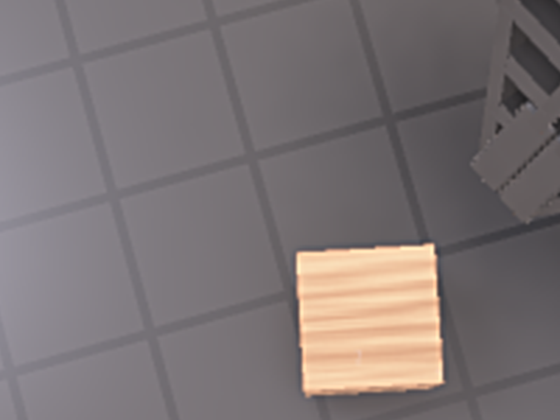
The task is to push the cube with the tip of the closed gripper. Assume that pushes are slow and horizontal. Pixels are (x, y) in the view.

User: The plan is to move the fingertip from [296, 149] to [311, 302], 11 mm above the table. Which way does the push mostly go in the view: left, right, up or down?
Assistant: down

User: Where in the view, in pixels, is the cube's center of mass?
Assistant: [366, 324]

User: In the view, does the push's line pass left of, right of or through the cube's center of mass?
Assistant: Left of it

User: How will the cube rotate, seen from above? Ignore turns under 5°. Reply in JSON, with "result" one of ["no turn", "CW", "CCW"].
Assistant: {"result": "CCW"}
